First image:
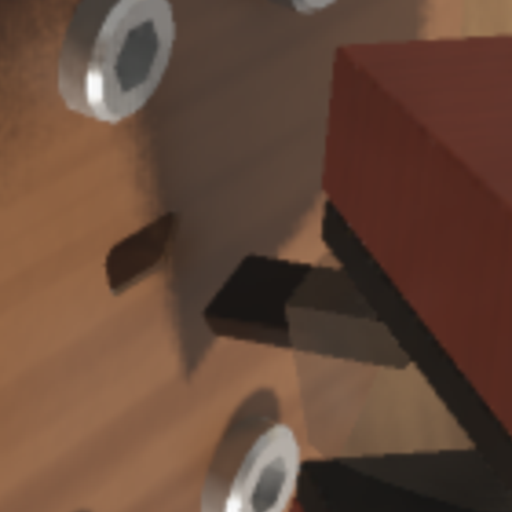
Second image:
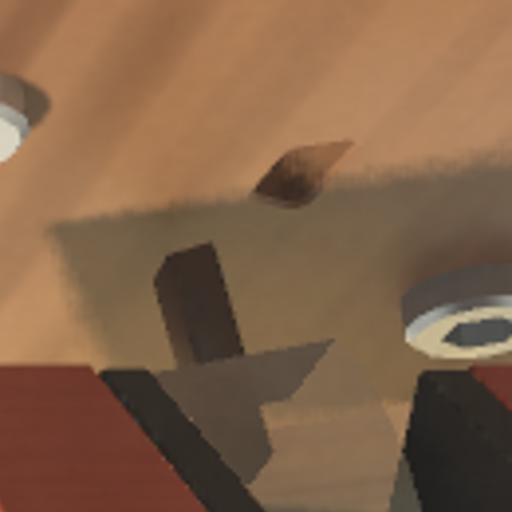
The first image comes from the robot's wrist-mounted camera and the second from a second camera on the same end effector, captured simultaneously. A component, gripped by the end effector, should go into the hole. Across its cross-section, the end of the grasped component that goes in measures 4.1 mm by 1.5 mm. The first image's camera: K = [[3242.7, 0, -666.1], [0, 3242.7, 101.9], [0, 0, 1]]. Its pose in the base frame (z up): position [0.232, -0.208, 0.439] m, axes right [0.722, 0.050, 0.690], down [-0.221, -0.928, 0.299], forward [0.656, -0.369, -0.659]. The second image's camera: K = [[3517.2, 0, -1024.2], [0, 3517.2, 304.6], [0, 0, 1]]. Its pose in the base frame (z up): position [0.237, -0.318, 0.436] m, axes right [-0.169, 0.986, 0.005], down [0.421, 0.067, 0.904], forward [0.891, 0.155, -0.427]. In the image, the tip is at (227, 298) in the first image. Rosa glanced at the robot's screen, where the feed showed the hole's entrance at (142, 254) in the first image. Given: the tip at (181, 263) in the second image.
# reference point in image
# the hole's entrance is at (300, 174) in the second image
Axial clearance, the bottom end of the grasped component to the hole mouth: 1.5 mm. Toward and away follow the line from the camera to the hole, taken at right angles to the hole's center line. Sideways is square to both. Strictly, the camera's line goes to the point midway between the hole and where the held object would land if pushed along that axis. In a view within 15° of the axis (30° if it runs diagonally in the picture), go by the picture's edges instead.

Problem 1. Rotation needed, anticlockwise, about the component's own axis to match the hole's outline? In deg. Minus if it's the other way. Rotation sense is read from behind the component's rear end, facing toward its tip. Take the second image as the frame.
-13

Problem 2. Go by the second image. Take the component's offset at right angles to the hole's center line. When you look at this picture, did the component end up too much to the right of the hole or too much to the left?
left

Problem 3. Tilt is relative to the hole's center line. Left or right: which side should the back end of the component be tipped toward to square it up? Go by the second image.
Left

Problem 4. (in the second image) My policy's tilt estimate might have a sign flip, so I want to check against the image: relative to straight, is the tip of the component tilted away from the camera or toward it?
The tip is tilted toward the camera.

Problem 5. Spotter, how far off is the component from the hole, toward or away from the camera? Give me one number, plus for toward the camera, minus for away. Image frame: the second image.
-2 mm

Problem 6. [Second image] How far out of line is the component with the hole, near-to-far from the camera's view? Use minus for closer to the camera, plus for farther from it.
+2 mm
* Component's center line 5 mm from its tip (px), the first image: (352, 320)
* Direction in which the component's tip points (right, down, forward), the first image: [-0.75, -0.12, 0.65]
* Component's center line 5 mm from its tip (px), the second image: (220, 402)
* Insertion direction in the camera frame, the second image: [-0.01, -0.90, 0.43]
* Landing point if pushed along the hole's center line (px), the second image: (174, 224)
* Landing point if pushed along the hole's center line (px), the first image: (193, 285)

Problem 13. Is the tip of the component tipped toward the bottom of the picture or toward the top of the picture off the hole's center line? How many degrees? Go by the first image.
Down, 11 degrees
